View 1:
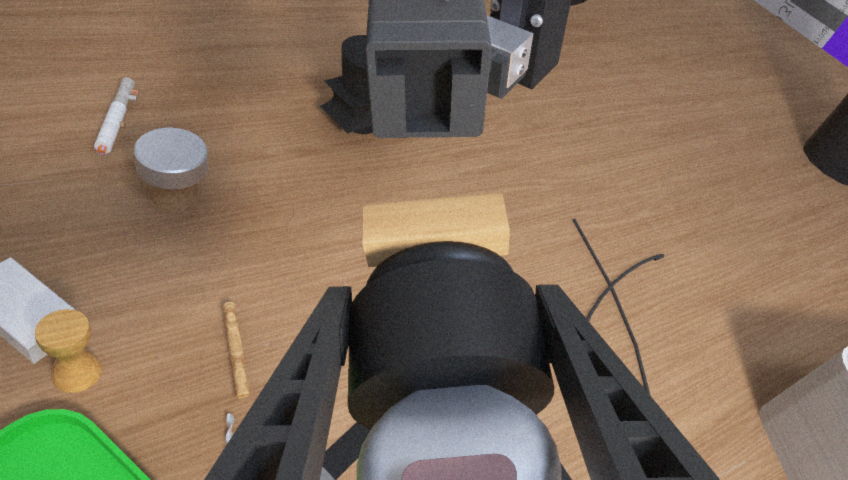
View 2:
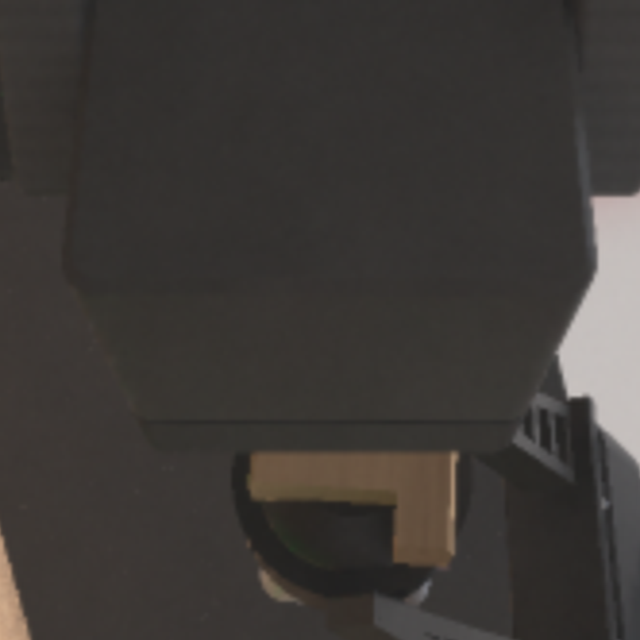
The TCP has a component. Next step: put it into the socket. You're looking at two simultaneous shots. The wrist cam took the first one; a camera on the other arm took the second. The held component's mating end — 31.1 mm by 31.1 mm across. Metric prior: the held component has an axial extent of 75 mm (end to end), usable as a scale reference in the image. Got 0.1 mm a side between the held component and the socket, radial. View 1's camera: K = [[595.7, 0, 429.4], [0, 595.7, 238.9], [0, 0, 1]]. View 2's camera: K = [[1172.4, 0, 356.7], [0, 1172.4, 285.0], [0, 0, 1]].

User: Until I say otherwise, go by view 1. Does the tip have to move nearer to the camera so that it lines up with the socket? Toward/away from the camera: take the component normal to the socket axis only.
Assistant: No
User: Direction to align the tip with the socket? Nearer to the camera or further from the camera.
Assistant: Further
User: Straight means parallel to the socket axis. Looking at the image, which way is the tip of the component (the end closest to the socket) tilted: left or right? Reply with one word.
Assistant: left
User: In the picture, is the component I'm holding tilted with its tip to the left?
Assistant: Yes
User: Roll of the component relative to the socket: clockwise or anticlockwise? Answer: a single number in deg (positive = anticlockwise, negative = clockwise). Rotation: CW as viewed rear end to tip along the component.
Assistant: +4
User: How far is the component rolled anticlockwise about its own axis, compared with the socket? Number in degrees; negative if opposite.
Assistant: +4
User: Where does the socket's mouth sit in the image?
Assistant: (428, 93)
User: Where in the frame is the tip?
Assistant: (436, 238)
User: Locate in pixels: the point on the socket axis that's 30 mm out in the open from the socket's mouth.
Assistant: (430, 161)
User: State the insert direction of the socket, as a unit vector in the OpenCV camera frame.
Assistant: [-0.03, -0.78, 0.62]
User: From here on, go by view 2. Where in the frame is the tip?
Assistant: (354, 443)
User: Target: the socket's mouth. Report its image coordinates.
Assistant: (331, 282)
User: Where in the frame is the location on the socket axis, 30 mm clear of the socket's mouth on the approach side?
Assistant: (330, 378)
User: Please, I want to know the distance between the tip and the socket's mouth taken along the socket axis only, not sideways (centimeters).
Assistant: 6.05 cm
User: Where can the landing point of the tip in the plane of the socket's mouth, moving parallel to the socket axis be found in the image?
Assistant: (365, 279)
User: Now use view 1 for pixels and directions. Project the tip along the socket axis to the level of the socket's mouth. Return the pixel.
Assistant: (429, 84)
